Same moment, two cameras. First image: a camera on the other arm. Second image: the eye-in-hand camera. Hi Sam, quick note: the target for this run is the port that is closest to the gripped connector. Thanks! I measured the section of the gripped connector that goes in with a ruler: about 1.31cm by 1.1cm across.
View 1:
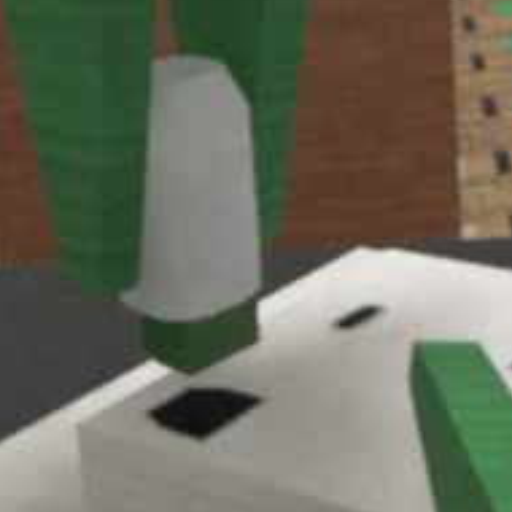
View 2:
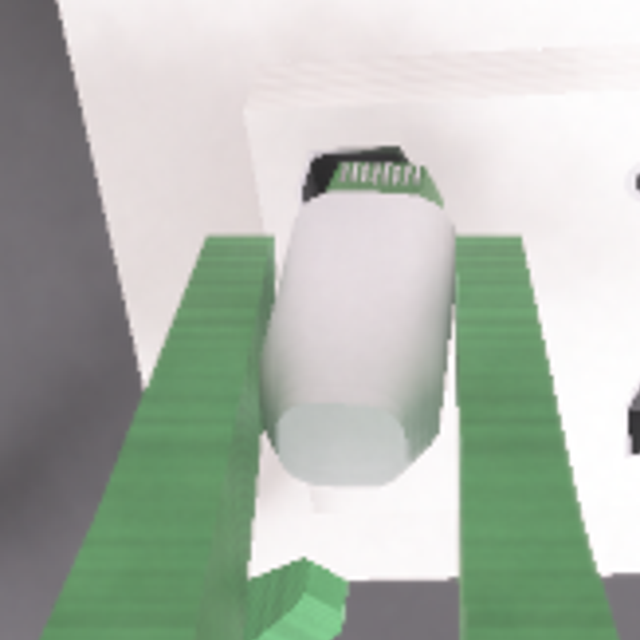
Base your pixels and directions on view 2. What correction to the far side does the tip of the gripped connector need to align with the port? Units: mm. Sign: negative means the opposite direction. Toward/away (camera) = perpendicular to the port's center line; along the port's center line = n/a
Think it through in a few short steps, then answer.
View 2: tip at (383, 204), port at (360, 195)
View 1: tip at (196, 349), port at (201, 409)
Let g be the gap along the axis, d the offset away from view 2's camera, and s the offset to the right in view 2
s ≈ 2.7 mm
In view 2 it looks 0.5 mm out along the axis: 0.55 g + 0.83 d - 0.01 s = 0.5
In view 1 it looks 8.0 mm out along the axis: 0.91 g - 0.35 d + 0.23 s = 8.0
Solving: g = 6.7 mm, d = -3.8 mm
Final answer: +3.8
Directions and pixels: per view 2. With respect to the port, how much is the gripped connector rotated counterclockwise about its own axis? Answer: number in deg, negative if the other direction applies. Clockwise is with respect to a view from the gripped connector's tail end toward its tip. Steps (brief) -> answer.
Across its tip, its midline runs from (324, 201) to (443, 206)
Matched to the port, that would run from (325, 206) to (442, 201)
So it's rolled about 6° clockwise
Final answer: -6
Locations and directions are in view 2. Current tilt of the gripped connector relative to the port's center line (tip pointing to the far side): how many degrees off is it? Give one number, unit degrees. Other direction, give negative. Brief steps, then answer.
Tip at (383, 204)
30 mm back along its center line: (352, 384)
If it were straight, that would be at (356, 375)
The difference has a component of 9.3 px to the far side
At about 8.19 px/mm, that's 9.3 / 8.19 = 1.1 mm
Its tail end leans asin(1.1 / 30) = 2° that way, so its tip points to the near side
Final answer: -2
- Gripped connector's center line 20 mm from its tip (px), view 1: (184, 209)
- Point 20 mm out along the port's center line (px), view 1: (187, 268)
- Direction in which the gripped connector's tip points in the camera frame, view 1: [0.10, 0.92, 0.37]
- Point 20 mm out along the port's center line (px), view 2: (341, 299)
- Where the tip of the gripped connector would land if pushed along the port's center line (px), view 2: (388, 171)
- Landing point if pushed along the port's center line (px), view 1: (201, 394)
